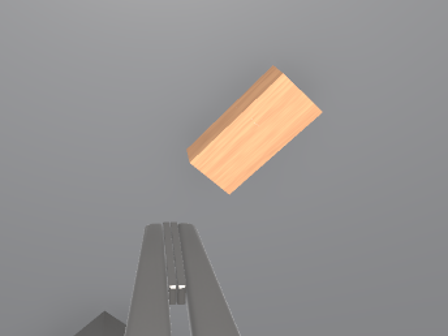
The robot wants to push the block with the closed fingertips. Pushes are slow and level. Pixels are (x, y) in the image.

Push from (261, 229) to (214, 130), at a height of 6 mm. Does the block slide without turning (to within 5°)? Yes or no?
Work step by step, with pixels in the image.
In the image, it goes mostly up.
The center of mass is at (250, 131).
The push's line passes left of the center of mass.
Pushing up, left of the center of mass, turns it clockwise.
Answer: No
